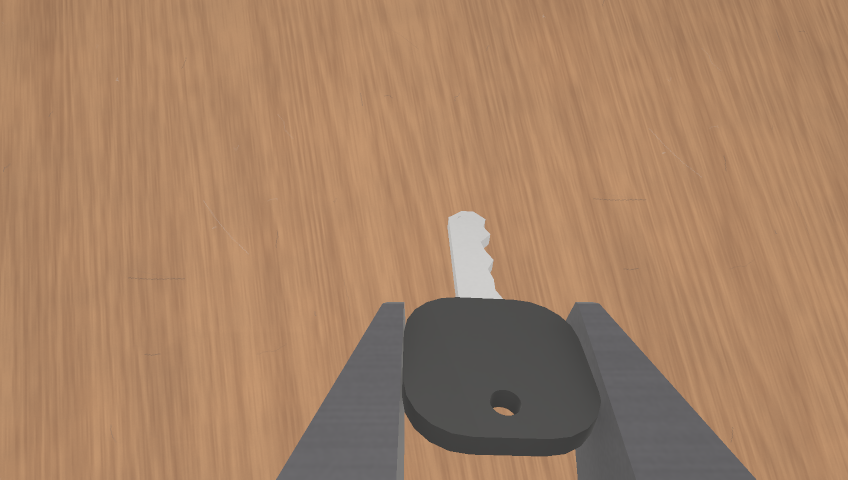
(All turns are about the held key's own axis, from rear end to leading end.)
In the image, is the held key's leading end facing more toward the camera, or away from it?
away

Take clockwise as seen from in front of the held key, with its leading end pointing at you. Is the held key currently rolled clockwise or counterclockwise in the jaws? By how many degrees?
counterclockwise, 4°

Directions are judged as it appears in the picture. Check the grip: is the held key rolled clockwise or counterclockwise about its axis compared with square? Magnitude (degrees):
clockwise, 4°
